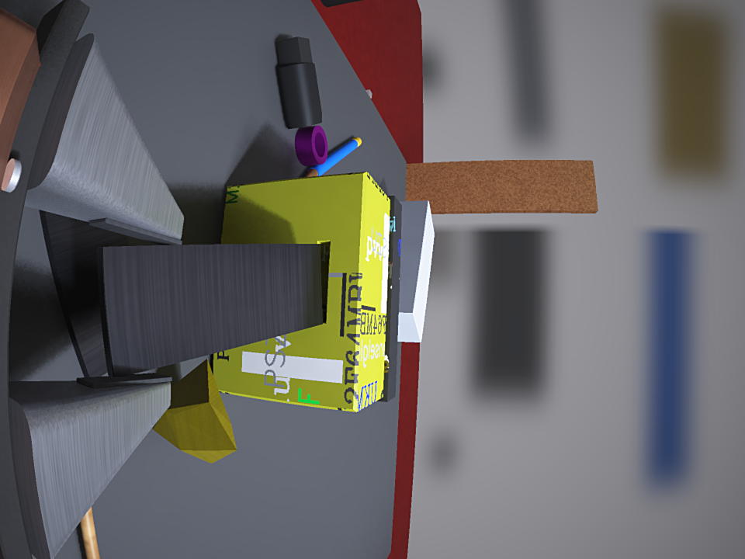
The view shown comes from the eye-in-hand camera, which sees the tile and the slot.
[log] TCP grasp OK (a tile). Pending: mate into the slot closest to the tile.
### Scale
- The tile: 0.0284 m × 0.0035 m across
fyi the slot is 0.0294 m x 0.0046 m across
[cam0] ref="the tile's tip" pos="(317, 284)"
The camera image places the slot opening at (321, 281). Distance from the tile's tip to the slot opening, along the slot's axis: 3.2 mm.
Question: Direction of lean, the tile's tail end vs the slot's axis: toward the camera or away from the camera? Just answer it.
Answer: Away
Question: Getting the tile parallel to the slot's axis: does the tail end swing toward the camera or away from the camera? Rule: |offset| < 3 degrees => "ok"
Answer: Toward
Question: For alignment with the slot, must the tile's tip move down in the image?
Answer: No
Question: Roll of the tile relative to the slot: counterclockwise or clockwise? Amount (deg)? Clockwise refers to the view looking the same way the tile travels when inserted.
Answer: Clockwise, 1 degree
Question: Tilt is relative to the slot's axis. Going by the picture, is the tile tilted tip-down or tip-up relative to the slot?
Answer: tip-up
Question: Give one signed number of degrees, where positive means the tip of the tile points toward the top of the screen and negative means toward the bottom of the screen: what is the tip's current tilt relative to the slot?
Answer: 14
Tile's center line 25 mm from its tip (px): (269, 290)
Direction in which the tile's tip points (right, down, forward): [0.48, -0.07, 0.87]
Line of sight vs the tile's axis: 37 degrees
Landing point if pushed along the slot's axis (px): (321, 285)
